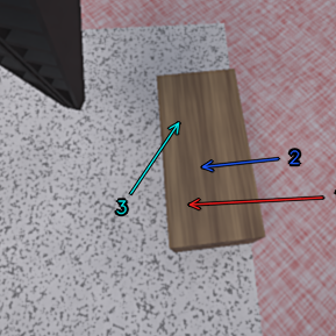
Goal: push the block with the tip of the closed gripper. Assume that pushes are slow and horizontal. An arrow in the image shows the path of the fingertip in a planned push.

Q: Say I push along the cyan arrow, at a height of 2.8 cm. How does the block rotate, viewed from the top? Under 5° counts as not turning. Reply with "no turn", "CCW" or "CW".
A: CW

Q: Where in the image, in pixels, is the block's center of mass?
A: (204, 160)

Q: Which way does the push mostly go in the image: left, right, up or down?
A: up

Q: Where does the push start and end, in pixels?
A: From (130, 193) to (178, 123)
